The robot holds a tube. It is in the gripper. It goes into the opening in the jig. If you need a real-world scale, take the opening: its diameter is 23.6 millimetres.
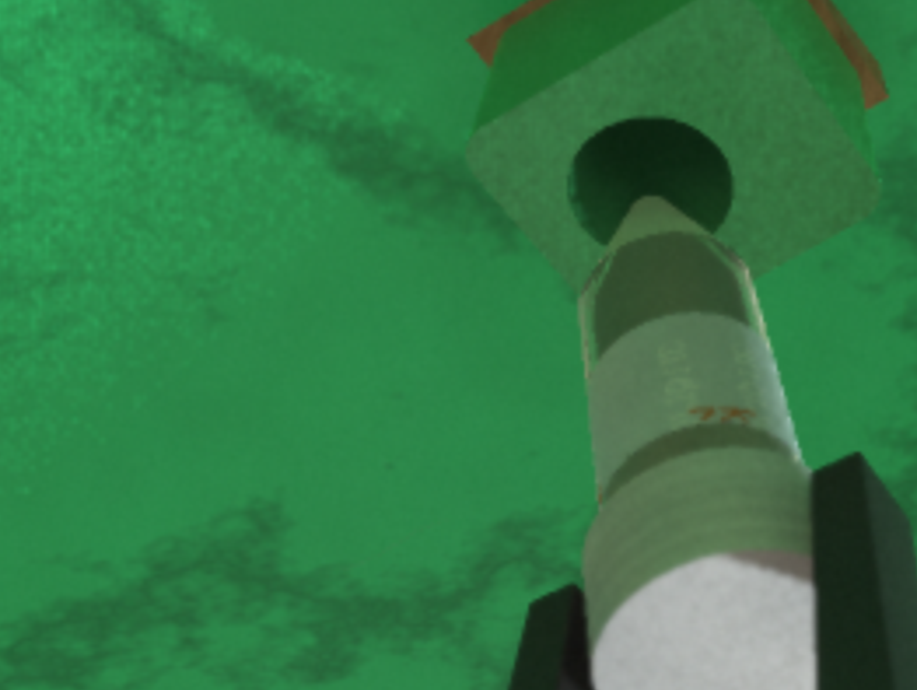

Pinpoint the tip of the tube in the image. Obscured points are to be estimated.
[649, 212]
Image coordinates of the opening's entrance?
[650, 189]
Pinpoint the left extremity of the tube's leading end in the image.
[629, 213]
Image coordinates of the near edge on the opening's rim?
[656, 116]
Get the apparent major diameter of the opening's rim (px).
167 px
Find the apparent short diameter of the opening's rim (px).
141 px
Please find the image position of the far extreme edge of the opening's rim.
[645, 258]
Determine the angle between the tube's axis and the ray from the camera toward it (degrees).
36 degrees
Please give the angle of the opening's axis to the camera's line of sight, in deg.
32 degrees
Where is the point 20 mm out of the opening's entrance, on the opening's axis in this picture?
[644, 272]
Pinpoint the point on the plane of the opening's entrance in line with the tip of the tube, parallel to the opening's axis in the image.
[652, 176]
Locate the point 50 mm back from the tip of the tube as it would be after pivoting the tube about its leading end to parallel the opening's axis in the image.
[630, 476]
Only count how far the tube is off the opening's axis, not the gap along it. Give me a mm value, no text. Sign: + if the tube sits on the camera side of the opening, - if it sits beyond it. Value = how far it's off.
2.1
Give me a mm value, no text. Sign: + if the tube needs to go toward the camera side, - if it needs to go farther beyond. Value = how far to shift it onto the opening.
-2.1
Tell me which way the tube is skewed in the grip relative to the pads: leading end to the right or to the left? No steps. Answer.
left
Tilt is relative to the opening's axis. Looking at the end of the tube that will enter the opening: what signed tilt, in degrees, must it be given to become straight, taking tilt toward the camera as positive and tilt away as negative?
-2°
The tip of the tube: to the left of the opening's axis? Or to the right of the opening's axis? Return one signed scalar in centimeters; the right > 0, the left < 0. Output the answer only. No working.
0.02
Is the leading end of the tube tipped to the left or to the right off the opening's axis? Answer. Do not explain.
left
